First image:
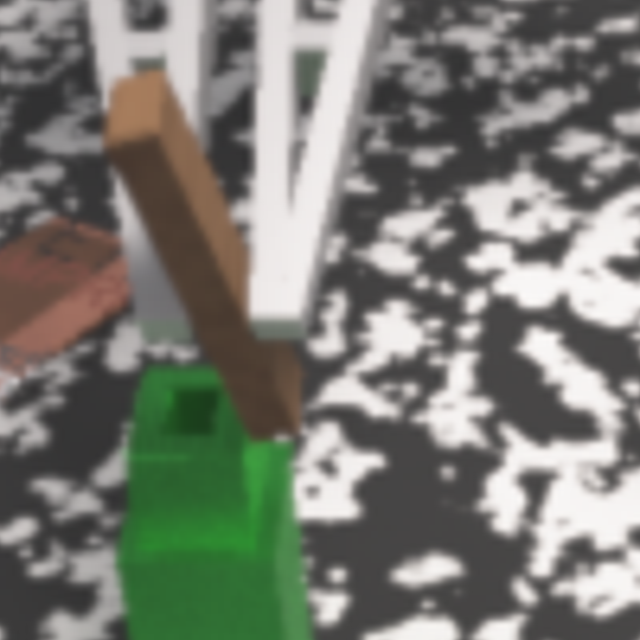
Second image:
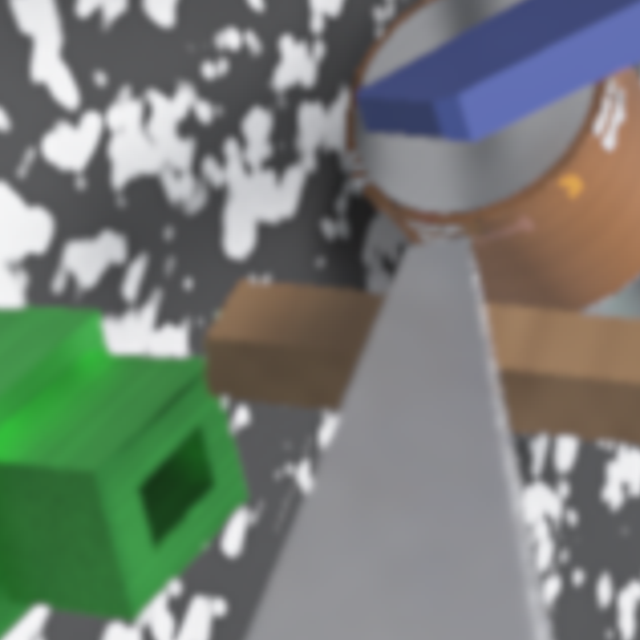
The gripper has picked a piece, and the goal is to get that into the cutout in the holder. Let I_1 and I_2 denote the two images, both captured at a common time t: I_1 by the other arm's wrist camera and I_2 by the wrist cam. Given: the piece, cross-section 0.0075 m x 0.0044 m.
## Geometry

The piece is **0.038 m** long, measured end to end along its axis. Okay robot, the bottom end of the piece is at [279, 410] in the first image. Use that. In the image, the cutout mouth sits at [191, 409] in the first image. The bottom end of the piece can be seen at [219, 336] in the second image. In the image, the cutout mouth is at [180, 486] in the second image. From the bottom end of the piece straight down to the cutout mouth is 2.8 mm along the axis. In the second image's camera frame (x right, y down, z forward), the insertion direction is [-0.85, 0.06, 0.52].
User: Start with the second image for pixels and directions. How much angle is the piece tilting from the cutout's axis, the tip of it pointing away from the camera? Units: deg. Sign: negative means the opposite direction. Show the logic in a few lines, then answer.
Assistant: If it were straight, the piece would be seen about 56° from end-on
It's seen about 74° from end-on
Its rear end leans 74 - 56 = 18° away from the camera, so its tip points toward the camera
Final answer: -18

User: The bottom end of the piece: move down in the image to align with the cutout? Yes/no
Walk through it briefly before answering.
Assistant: Tip at [219, 336], cutout at [180, 486]
Gap along the axis ≈ 2.8 mm
Pushed straight in, it lands at [184, 334]
Its miss has a component of 152.1 px up in the image
Scale that way ≈ 15.64 px/mm
Offset = 152.1 / 15.64 = 9.7 mm
Final answer: yes

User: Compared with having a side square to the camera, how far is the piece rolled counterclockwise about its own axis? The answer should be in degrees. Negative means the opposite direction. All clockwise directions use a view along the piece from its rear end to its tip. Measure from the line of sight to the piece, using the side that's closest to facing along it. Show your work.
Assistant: Across its tip, its midline runs from [218, 312] to [221, 360]
Square to the camera, that would run from [222, 309] to [216, 364]
So it's rolled about 32° counterclockwise
Final answer: 32
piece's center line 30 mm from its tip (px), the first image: [166, 174]
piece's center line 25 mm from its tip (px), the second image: [601, 377]
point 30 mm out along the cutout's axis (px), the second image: [602, 534]
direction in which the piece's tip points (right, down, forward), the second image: [-0.97, -0.05, 0.25]
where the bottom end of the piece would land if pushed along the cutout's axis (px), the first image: [282, 435]

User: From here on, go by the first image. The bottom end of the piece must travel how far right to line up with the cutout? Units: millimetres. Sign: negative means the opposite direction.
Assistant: -7.9
